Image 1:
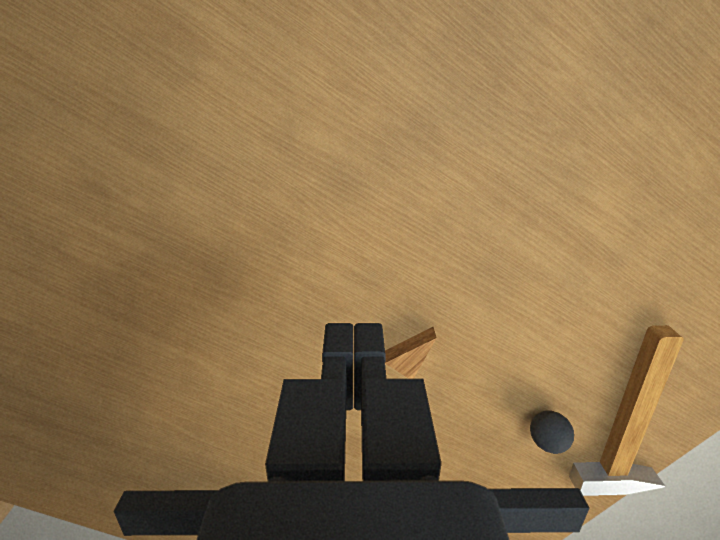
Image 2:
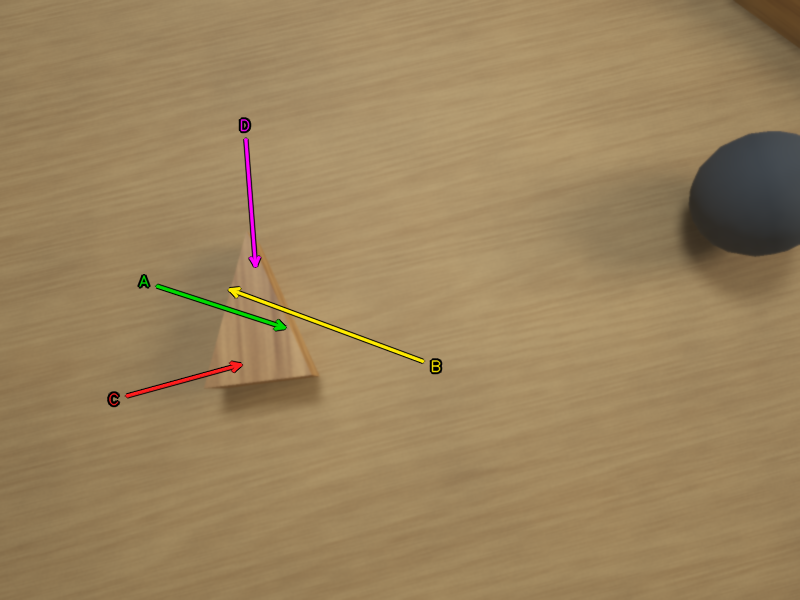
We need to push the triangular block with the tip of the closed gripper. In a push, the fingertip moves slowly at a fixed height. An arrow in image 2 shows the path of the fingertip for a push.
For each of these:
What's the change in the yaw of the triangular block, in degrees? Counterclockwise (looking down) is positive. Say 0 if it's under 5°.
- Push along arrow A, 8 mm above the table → -32
